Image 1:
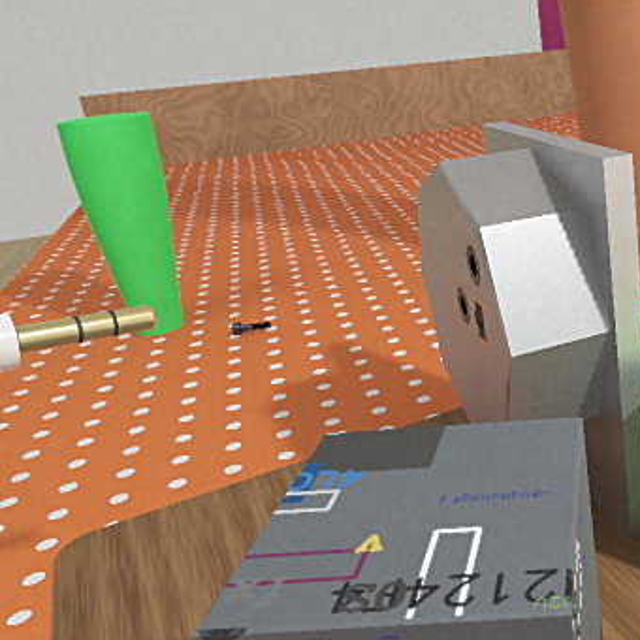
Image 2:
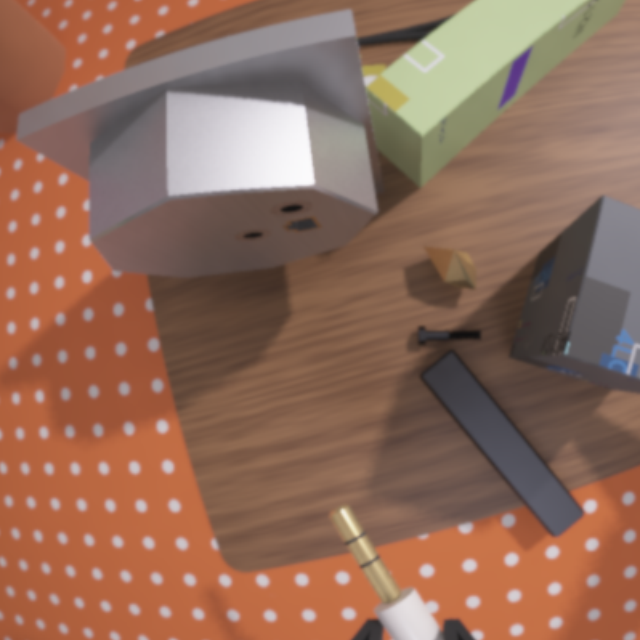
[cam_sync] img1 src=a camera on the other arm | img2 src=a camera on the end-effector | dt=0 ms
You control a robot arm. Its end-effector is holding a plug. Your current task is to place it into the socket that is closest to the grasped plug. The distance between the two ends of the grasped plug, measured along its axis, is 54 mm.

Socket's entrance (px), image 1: (473,265)
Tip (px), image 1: (153,316)
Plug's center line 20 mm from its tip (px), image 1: (62,332)
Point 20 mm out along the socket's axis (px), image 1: (407,279)
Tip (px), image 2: (337,508)
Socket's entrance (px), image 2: (291,208)
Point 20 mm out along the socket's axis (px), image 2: (300,275)
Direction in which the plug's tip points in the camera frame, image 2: [-0.51, -0.84, 0.19]
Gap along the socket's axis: 85 mm
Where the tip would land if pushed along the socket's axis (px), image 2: (288,204)
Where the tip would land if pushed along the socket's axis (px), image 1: (471,252)

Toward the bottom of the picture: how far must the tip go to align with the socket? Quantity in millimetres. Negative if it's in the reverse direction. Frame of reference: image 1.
4

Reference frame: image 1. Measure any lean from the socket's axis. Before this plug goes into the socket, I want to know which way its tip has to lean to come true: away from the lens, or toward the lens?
Toward the lens

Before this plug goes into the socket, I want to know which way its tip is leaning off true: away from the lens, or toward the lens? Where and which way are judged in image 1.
Away from the lens

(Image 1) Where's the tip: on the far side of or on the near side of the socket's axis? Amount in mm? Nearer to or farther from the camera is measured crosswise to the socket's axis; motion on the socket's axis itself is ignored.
1 mm to the near side

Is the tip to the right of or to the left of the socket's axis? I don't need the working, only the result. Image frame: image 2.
Left
